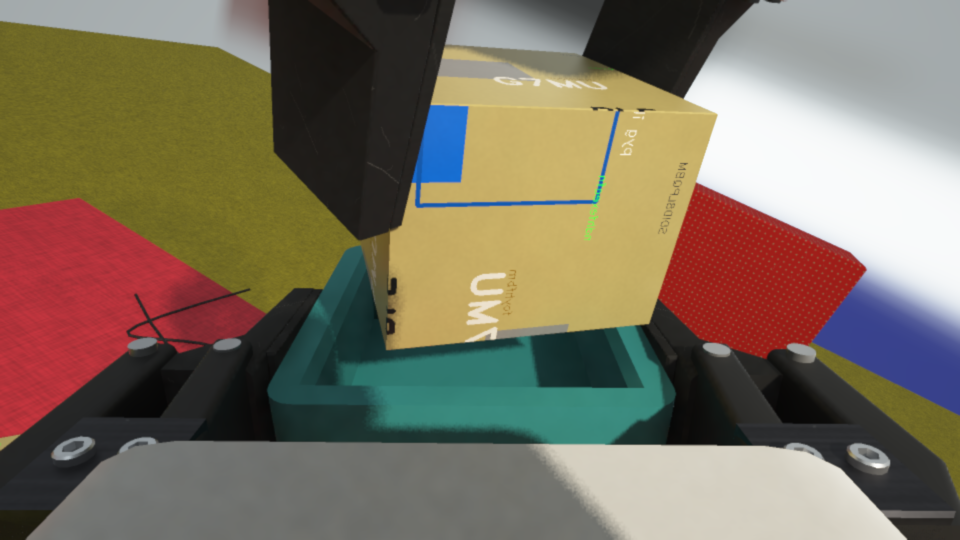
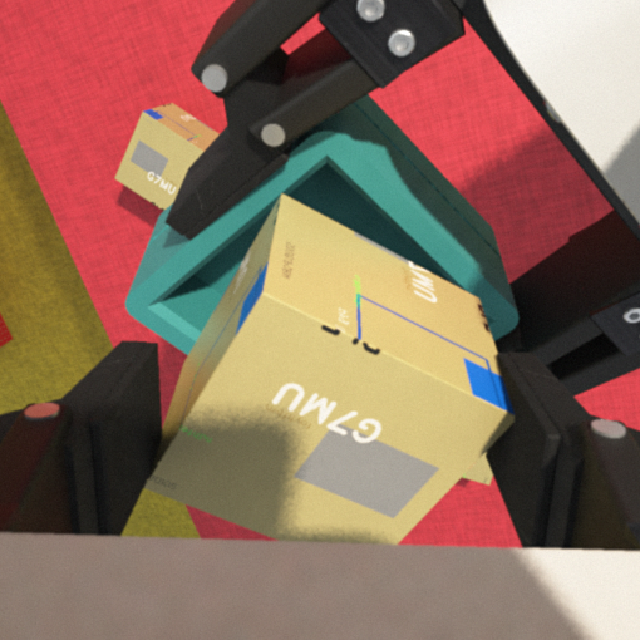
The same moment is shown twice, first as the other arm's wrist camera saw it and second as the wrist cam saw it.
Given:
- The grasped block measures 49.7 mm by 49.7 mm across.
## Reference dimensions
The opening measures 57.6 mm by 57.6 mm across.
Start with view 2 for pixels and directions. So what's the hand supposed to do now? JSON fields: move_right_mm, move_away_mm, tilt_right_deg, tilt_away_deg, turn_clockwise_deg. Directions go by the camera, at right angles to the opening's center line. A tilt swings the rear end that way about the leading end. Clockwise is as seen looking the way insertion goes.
{"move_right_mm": -1.4, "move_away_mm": 5.2, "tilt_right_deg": 0, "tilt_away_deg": 8, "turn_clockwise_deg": 17}
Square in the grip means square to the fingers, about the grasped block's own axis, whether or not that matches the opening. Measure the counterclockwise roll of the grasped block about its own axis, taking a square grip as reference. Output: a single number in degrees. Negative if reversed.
-28.4
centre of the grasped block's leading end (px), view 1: (485, 265)
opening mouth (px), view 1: (472, 304)
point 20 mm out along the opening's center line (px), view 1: (473, 222)
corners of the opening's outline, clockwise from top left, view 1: (369, 254), (576, 256), (630, 381), (313, 378)
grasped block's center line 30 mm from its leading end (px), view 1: (504, 126)
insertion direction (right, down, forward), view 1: [-0.01, 0.91, 0.42]
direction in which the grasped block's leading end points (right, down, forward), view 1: [-0.11, 0.86, 0.50]
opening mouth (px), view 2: (321, 313)
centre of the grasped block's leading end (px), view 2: (327, 330)
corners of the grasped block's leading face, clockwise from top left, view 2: (281, 192), (479, 298), (362, 441), (184, 361)
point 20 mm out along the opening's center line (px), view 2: (319, 371)
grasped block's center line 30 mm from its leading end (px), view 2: (324, 418)
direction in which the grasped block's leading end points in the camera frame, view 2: [0.01, -0.52, 0.85]
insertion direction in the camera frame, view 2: [0.02, -0.64, 0.77]
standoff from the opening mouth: 12.0 mm
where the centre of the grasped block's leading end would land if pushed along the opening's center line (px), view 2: (328, 298)
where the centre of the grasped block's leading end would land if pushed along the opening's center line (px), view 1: (484, 314)
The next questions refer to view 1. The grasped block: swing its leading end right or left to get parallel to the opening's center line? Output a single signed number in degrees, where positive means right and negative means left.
5.6
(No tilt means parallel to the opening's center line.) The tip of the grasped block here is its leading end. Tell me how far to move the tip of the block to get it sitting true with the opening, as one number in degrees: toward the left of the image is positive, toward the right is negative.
-5.6°
